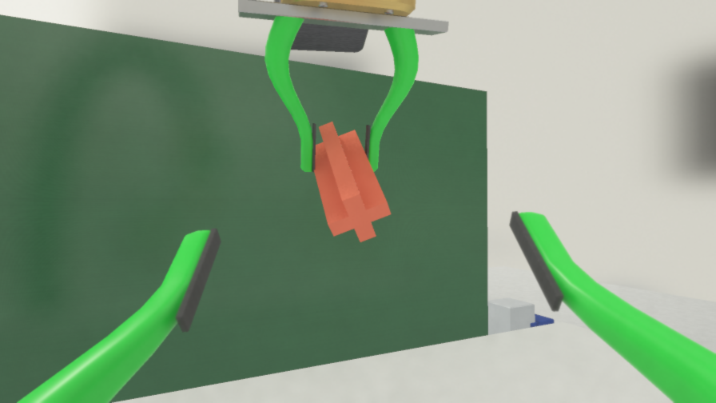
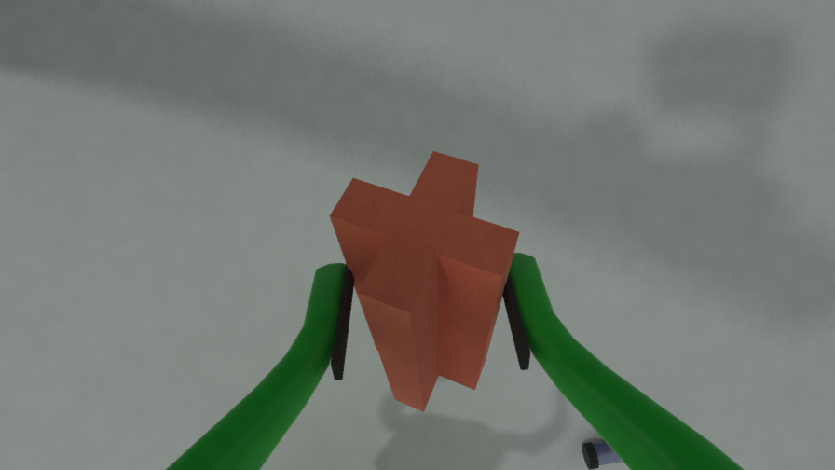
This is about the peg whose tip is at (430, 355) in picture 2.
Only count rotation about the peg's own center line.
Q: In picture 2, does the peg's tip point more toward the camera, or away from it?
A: away
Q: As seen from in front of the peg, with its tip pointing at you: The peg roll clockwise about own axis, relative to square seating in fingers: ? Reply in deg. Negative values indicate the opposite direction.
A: -25.6
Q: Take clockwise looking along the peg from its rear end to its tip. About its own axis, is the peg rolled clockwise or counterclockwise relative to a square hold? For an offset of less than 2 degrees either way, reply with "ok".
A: clockwise
